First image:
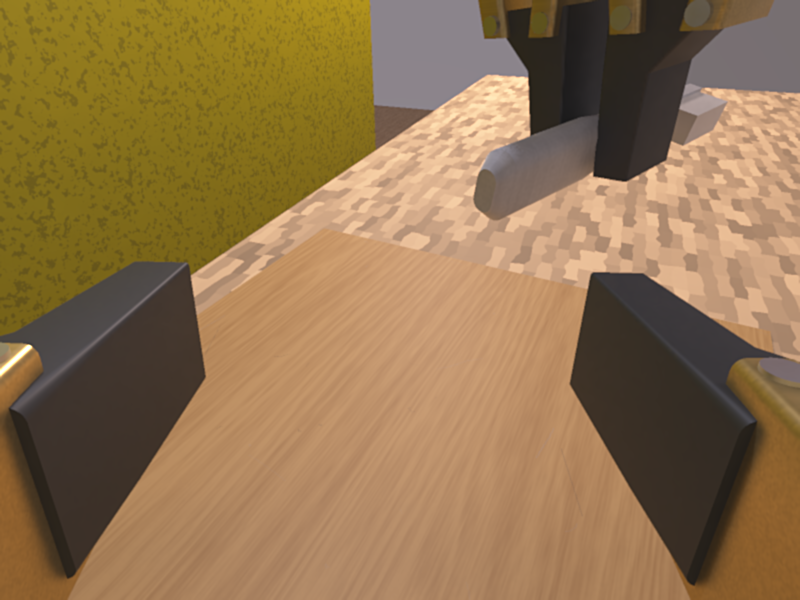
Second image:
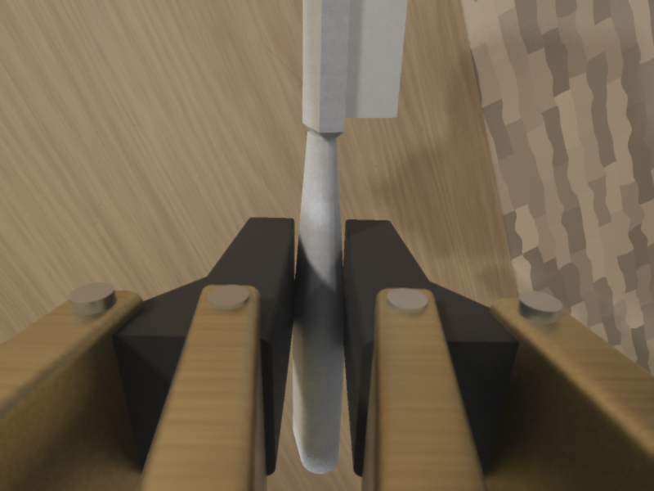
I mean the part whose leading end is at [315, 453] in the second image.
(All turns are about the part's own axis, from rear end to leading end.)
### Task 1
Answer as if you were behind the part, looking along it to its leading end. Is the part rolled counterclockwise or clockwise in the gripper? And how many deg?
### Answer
counterclockwise, 15.8°
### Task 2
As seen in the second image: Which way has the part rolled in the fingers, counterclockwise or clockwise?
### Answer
counterclockwise
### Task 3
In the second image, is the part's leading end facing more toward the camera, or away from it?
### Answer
away
